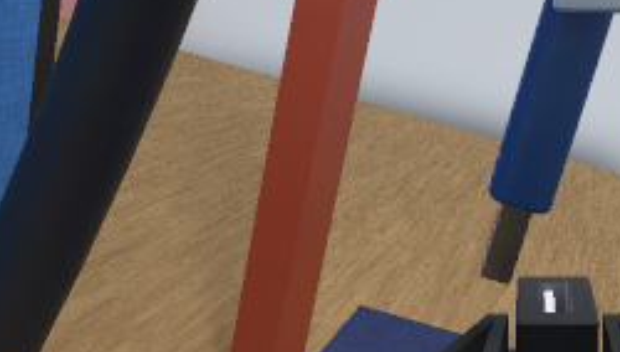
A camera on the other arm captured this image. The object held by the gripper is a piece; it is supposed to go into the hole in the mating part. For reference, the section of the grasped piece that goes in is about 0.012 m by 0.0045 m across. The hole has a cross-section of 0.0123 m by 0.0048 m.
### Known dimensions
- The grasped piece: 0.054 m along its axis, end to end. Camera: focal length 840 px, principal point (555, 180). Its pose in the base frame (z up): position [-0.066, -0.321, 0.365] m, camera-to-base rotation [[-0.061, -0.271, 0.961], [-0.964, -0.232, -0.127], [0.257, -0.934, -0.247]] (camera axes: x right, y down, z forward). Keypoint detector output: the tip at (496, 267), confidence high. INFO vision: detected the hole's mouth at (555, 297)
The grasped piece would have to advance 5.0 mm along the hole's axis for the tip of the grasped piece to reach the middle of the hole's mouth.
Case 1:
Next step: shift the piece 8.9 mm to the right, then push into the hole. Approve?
No. Swing the piece's rear end 17° to the left, pivoting on its tip. Then make that move, and slide it straight in.
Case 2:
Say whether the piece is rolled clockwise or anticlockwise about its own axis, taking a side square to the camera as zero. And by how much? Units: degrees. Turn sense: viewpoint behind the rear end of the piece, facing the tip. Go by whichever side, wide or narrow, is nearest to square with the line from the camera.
3° anticlockwise
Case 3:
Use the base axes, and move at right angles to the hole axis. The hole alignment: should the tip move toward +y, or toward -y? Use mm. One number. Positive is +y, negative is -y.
-8.7
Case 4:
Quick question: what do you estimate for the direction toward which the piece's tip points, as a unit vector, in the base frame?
[-0.03, 0.04, -1.00]
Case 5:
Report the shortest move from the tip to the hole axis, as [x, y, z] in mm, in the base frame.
[0.1, -8.7, 2.3]
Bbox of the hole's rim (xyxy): [539, 283, 573, 312]
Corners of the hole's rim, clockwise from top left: (539, 283), (569, 283), (573, 312), (540, 312)
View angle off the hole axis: 69°
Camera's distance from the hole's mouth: 13.0 cm
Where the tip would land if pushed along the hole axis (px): (496, 298)
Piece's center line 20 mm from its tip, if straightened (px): (494, 136)
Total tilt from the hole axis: 17°
